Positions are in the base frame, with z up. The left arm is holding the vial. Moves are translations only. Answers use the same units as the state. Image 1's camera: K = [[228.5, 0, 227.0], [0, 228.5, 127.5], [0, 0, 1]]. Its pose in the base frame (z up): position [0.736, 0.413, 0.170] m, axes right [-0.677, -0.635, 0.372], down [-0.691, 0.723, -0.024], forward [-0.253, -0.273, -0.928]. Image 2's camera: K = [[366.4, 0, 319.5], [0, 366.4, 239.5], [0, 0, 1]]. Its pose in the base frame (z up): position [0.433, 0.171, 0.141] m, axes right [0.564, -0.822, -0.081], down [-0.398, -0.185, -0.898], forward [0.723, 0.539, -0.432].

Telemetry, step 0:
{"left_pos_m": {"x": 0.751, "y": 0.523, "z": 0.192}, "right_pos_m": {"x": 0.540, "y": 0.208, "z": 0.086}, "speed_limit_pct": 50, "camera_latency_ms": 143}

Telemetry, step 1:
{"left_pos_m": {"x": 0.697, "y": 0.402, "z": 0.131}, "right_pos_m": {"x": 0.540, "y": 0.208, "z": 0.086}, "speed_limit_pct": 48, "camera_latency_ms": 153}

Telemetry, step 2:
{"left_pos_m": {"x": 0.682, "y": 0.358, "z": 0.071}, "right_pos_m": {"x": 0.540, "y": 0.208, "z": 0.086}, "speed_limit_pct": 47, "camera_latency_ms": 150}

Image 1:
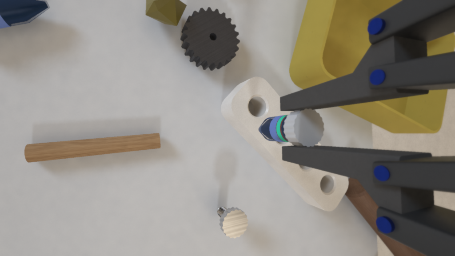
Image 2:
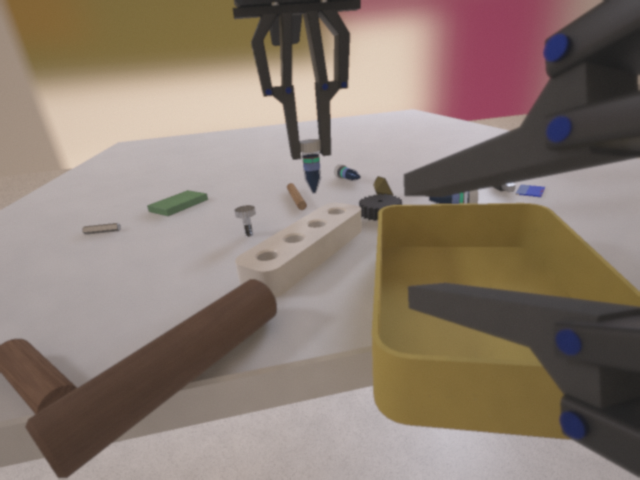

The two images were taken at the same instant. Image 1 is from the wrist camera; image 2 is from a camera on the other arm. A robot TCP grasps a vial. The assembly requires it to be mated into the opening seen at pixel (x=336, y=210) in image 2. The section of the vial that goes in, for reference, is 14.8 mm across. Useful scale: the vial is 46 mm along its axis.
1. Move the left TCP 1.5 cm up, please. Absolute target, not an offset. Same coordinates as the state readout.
{"x": 0.682, "y": 0.358, "z": 0.086}
